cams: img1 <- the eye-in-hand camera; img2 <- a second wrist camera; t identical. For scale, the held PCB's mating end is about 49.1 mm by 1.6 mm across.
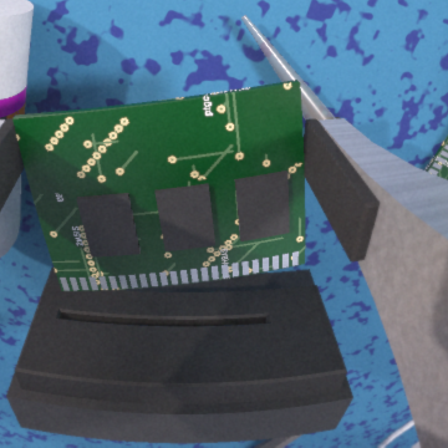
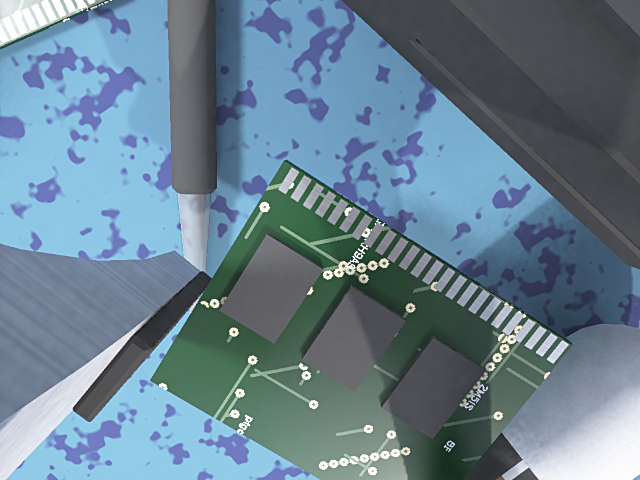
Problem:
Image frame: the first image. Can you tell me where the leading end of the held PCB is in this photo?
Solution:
[182, 282]
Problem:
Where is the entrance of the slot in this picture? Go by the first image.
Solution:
[163, 321]
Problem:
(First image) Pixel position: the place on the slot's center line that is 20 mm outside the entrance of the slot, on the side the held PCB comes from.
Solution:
[163, 263]
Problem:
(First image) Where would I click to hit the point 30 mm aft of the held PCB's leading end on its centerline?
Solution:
[161, 153]
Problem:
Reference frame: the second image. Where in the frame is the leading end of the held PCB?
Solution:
[432, 253]
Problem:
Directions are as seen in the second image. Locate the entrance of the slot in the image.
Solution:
[534, 154]
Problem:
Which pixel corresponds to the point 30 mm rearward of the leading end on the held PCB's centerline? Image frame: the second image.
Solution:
[319, 412]
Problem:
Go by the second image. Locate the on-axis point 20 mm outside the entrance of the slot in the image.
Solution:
[445, 253]
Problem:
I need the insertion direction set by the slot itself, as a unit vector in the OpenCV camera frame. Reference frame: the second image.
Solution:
[0.65, -0.75, -0.12]
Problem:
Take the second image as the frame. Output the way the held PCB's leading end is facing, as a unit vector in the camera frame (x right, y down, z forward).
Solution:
[0.54, -0.82, -0.19]
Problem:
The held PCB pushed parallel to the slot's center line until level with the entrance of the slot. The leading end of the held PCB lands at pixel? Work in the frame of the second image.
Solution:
[538, 135]
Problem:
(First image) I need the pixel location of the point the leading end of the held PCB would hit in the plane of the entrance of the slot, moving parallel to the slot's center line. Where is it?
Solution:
[180, 343]
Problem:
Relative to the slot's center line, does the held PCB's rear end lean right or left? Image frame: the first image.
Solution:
left
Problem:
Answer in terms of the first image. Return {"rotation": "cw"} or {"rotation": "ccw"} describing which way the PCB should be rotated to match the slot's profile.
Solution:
{"rotation": "cw"}
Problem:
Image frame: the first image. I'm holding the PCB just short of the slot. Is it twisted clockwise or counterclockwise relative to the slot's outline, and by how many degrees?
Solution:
Counterclockwise, 2 degrees.
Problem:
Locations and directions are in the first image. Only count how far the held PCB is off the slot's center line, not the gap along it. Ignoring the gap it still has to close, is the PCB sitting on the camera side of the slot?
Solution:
Yes
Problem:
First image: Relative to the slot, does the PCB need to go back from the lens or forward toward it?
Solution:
Back from the lens, 7 mm.
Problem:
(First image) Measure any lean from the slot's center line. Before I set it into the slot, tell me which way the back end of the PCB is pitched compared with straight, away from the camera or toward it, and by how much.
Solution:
Away from the camera by 3°
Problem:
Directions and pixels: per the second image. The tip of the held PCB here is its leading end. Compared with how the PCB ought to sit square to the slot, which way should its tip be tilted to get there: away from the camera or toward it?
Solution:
Away from the camera
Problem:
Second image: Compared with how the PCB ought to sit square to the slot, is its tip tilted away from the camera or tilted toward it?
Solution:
Toward it
